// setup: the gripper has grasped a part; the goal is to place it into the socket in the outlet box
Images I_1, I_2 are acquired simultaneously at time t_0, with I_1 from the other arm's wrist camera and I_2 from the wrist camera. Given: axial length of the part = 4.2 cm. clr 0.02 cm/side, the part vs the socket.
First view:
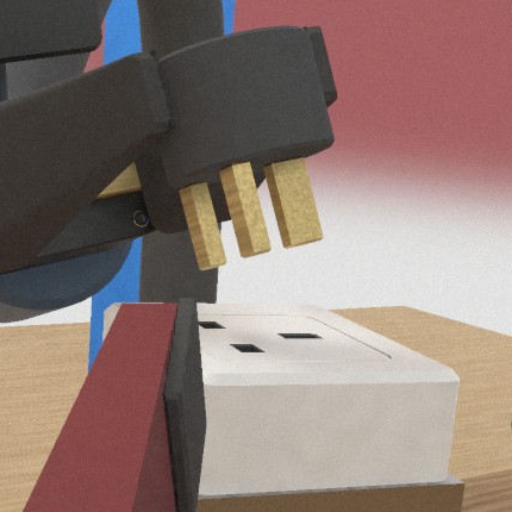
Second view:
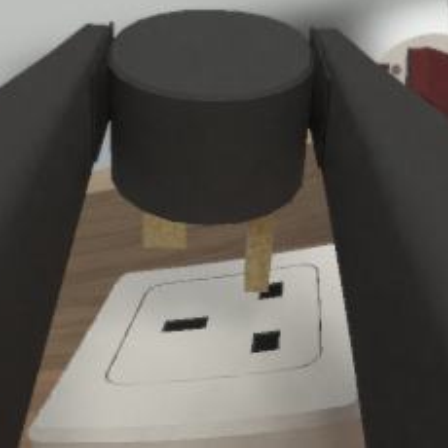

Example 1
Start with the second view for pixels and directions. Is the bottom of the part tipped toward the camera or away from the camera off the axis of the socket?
Away
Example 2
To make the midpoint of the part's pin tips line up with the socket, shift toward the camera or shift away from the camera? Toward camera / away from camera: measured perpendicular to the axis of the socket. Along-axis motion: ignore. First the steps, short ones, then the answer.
The second view: bottom at [204, 244], socket at [221, 320]
The first view: bottom at [273, 251], socket at [269, 336]
Let g be the gap along the axis, d the offset away from the second view's camera, and s the offset to the right in the second view
s ≈ -0.2 mm
In the second view it looks 15.3 mm out along the axis: 0.89 g + 0.46 d = 15.3
In the first view it looks 17.9 mm out along the axis: 0.98 g - 0.17 d - 0.12 s = 17.9
Solving: g = 18.0 mm, d = -1.5 mm
Final answer: Away
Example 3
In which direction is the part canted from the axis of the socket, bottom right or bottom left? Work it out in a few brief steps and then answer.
Bottom at [204, 244]
30 mm back along its center line: [209, 110]
If it were straight, that would be at [173, 97]
The difference has a component of 31.8 px right
At about 5.58 px/mm, that's 31.8 / 5.58 = 5.7 mm
Its top leans asin(5.7 / 30) = 11° that way, so its bottom points left
Final answer: Left
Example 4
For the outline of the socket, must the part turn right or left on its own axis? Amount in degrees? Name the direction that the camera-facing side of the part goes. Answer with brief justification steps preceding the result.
Across its bottom, its midline runs from [144, 242] to [264, 245]
Matched to the socket, that would run from [145, 239] to [264, 248]
So it's rolled about 4° right
Final answer: Left, 4 degrees
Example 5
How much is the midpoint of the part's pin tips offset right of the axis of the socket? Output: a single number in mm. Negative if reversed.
-0.2
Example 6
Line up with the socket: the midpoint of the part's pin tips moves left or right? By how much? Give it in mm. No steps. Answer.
Right, 0.2 mm
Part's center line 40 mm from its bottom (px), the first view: [226, 64]
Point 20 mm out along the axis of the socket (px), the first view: [277, 243]
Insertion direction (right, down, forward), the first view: [-0.09, 0.96, 0.26]
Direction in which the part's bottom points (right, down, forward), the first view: [0.25, 0.96, 0.11]
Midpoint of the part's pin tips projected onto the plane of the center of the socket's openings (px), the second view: [221, 323]
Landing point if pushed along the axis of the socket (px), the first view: [266, 334]
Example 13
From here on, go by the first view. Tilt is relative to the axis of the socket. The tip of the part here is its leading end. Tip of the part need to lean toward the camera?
No
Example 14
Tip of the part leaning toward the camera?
Yes
